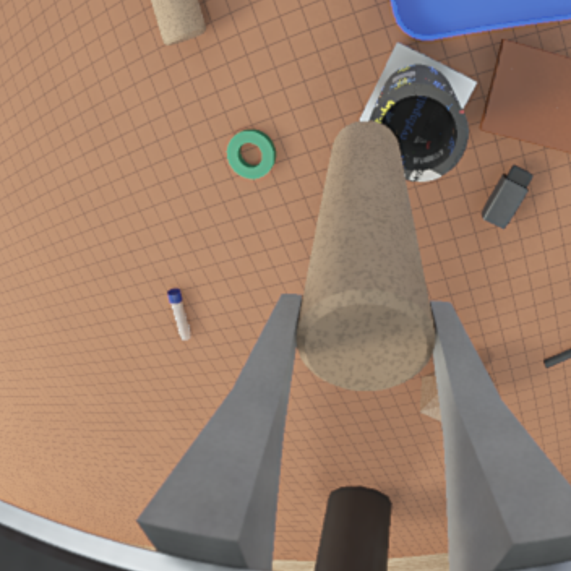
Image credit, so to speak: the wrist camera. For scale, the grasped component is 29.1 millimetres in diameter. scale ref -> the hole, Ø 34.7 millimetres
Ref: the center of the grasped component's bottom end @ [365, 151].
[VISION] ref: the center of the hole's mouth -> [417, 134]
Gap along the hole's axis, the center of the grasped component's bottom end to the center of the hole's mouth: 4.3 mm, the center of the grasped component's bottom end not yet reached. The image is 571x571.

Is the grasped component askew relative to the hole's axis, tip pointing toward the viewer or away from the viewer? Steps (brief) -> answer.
If it were straight, the grasped component would be seen about 18° from end-on
It's seen about 19° from end-on
Its tail end leans 19 - 18 = 1° away from the viewer, so its tip points toward the viewer
Answer: toward

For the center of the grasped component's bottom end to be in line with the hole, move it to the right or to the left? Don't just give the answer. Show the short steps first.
Tip at [365, 151], hole at [417, 134]
Gap along the axis ≈ 4.3 mm
Pushed straight in, it lands at [366, 148]
Its miss has a component of 47.6 px to the left
Scale that way ≈ 2.27 px/mm
Offset = 47.6 / 2.27 = 21.0 mm
Answer: right

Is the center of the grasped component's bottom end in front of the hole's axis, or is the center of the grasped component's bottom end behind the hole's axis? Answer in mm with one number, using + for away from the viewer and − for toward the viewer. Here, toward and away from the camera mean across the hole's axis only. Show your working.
Tip at [365, 151], hole at [417, 134]
Gap along the axis ≈ 4.3 mm
Pushed straight in, it lands at [366, 148]
Its miss has a component of 23.8 px away from the viewer
Scale that way ≈ 2.18 px/mm
Offset = 23.8 / 2.18 = 10.9 mm
Answer: 10.9

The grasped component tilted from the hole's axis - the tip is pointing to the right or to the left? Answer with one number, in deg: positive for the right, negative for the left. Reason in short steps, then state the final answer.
Tip at [365, 151]
50 mm back along its center line: [365, 199]
If it were straight, that would be at [350, 193]
The difference has a component of 16.2 px to the right
At about 2.96 px/mm, that's 16.2 / 2.96 = 5.5 mm
Its tail end leans asin(5.5 / 50) = 6° that way, so its tip points to the left
Answer: -6

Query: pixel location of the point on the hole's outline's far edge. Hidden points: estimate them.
[410, 170]

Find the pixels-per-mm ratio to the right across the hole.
2.3

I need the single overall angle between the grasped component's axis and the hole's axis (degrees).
6

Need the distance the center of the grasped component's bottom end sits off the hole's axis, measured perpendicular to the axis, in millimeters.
23.7
